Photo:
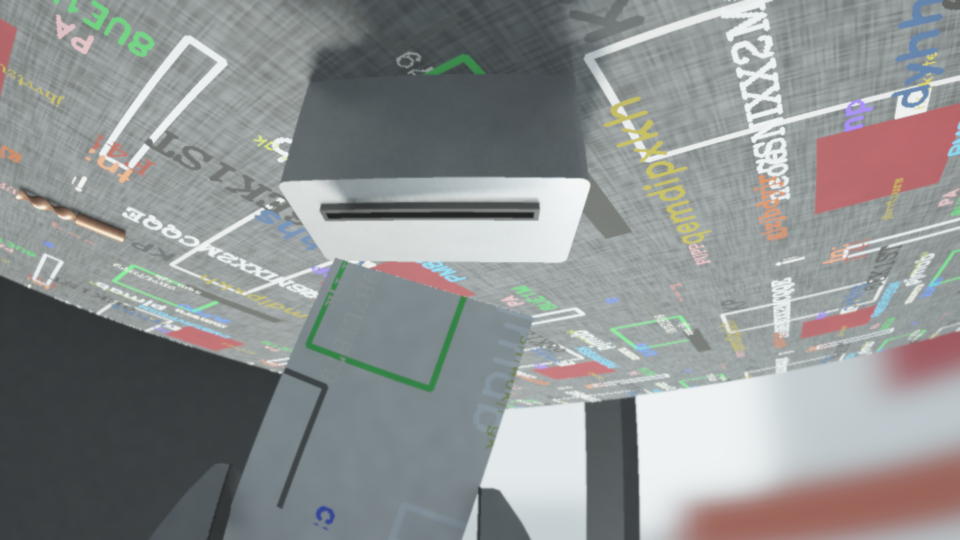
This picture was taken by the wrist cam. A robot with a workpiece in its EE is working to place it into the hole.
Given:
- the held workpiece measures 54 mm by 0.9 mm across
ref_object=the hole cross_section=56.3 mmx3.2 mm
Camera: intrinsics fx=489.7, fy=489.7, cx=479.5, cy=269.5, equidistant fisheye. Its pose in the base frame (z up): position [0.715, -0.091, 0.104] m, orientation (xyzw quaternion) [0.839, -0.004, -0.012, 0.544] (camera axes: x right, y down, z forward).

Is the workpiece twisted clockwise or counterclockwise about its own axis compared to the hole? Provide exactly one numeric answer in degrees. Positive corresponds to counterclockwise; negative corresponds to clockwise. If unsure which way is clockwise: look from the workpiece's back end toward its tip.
0
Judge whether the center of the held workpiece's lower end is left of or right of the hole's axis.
Right
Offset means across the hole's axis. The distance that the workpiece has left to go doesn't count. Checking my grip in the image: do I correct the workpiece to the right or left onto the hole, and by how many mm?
Left, 1.8 mm
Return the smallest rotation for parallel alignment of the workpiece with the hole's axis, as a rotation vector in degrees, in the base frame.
[1, 17, 0]
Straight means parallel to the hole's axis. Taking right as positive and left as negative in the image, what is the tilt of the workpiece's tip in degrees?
17°
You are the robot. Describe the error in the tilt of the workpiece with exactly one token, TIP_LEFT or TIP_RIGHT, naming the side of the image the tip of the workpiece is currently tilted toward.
TIP_RIGHT
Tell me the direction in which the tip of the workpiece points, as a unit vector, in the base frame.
[0.29, -0.02, -0.96]
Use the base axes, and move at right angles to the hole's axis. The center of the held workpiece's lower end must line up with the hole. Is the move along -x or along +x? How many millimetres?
1.6 mm -x
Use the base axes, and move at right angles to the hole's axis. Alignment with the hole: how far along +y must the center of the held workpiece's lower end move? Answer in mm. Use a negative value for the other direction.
1.6
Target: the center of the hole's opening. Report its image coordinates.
(427, 214)
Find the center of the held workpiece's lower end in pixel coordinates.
(429, 286)
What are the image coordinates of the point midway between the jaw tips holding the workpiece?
(349, 484)
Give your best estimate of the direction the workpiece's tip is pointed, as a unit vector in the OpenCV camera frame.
[0.31, -0.86, 0.40]
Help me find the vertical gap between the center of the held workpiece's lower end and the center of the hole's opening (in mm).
19.7
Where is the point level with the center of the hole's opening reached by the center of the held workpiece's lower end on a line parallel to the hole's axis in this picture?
(434, 217)
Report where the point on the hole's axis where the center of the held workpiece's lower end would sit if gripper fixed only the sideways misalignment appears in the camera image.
(422, 283)
